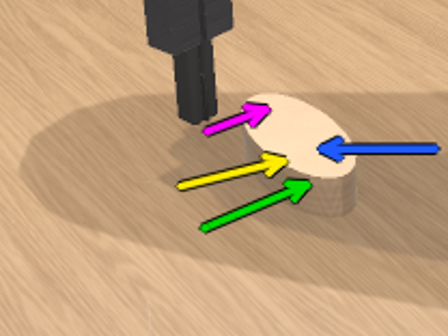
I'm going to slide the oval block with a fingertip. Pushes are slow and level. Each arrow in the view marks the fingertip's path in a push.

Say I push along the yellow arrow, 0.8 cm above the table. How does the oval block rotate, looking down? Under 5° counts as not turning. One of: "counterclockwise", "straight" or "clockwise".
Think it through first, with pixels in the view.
The push goes from [180, 186] to [283, 160].
In the view, it goes mostly right.
The center of mass is at [298, 152]. Projected to the push's height, it's at [298, 157].
The push's line passes through the center of mass.
Pushing right, through the center of mass, slides it with almost no turn.
Answer: straight
